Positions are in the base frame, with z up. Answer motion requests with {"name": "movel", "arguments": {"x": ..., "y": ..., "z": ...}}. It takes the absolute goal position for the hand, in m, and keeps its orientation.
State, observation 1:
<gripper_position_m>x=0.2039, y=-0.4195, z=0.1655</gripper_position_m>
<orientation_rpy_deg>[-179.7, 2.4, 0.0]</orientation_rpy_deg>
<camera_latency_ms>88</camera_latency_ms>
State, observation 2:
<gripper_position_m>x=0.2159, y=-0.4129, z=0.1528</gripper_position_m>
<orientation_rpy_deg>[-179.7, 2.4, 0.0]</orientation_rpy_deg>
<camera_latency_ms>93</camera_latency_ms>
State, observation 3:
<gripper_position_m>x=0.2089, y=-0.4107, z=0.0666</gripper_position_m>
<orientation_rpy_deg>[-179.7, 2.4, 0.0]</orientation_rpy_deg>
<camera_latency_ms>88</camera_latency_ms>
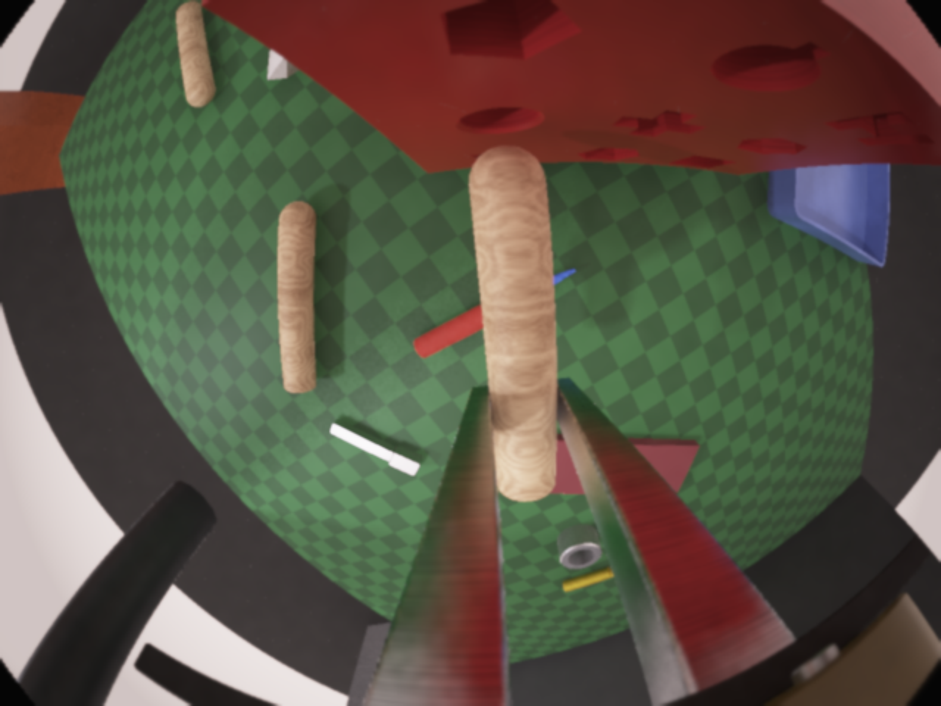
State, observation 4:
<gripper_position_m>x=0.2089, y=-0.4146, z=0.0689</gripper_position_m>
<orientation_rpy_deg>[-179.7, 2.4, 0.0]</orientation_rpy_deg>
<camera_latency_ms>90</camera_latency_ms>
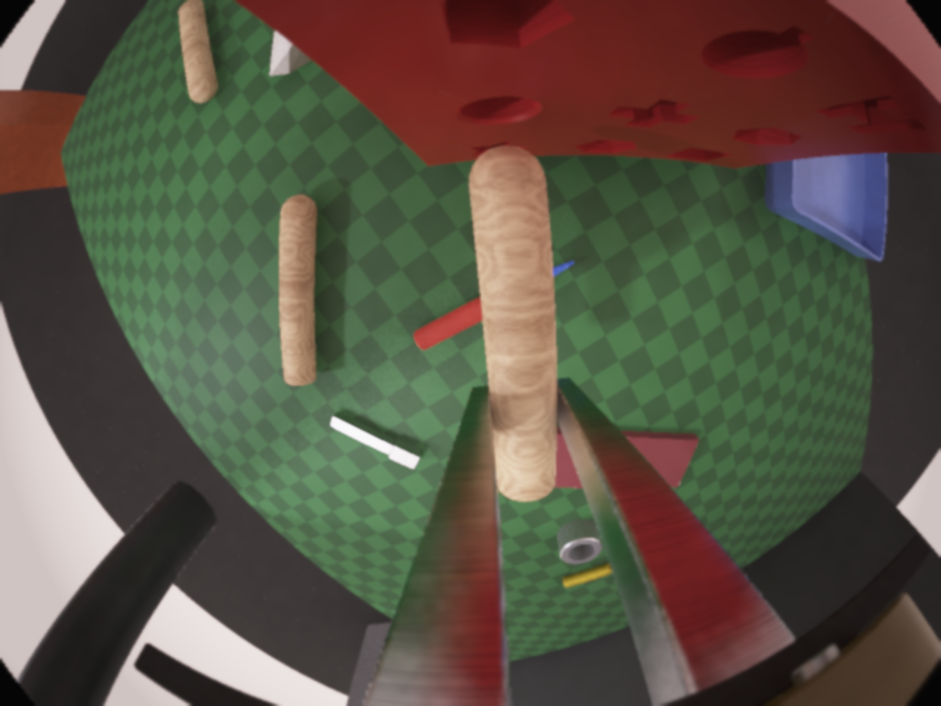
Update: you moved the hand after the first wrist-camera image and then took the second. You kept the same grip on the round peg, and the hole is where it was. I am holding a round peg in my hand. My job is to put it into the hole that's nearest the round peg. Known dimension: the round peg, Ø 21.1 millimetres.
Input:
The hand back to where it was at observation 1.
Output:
{"name": "movel", "arguments": {"x": 0.2039, "y": -0.4195, "z": 0.1655}}
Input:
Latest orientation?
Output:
[-179.7, 2.4, 0.0]
